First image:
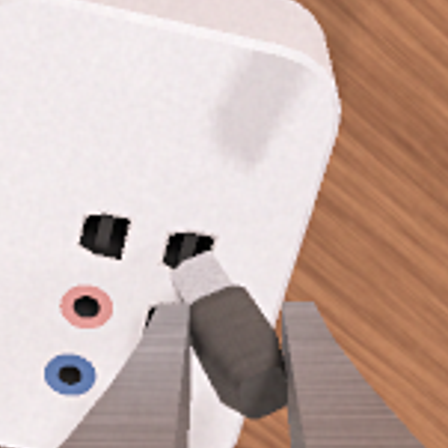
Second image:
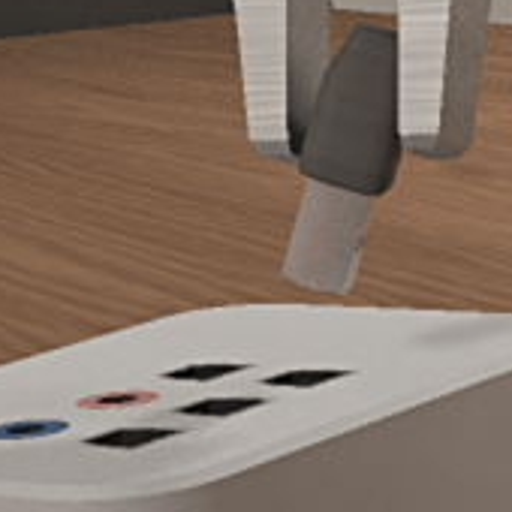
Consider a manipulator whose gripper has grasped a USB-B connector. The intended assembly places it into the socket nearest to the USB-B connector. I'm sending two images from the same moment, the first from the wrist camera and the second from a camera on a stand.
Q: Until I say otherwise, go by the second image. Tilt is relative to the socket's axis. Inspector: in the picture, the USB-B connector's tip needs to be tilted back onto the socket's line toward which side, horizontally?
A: Right

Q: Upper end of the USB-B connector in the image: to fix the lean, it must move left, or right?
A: left

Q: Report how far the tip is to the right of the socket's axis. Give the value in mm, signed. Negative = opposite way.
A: 2

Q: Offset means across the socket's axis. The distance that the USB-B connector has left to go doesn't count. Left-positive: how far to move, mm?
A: 2 mm

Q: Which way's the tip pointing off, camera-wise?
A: Away from the camera.

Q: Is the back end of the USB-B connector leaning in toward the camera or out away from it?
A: toward

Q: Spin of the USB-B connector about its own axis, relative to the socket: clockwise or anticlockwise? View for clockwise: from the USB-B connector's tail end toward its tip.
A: Anticlockwise

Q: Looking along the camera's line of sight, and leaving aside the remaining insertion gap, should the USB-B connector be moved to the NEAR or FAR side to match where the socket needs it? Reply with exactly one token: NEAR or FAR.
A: NEAR
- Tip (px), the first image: (194, 279)
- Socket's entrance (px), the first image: (187, 253)
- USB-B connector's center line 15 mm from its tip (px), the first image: (227, 332)
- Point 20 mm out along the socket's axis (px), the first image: (184, 333)
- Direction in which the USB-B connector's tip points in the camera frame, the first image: [-0.30, -0.26, 0.92]
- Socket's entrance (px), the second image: (303, 378)
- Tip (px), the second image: (315, 282)
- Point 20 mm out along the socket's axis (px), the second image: (288, 201)
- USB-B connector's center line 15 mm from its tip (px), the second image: (351, 154)
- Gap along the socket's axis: 10 mm
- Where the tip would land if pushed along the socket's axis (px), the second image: (323, 373)
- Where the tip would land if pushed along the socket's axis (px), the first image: (195, 240)

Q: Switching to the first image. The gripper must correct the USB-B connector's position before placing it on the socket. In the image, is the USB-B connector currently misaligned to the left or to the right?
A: To the right

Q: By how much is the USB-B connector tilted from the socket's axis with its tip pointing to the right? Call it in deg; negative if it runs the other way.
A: -19

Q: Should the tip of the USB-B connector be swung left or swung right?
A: It should be swung right.

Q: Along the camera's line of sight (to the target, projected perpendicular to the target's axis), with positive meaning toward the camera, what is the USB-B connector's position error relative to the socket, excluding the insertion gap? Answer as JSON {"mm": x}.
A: {"mm": 3}

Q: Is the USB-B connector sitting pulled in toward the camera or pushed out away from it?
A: Pulled in toward the camera, 3 mm.
